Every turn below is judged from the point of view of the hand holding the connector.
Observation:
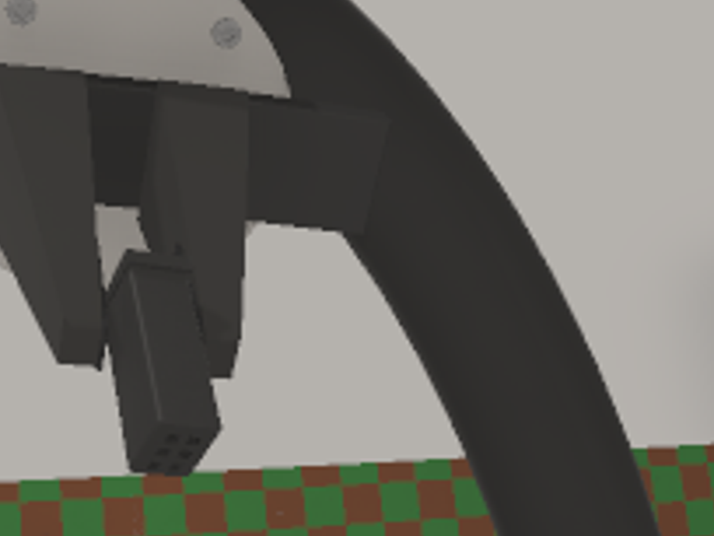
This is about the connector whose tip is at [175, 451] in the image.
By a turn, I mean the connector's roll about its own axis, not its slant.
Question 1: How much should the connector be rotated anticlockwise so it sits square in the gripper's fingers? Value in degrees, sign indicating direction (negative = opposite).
-11
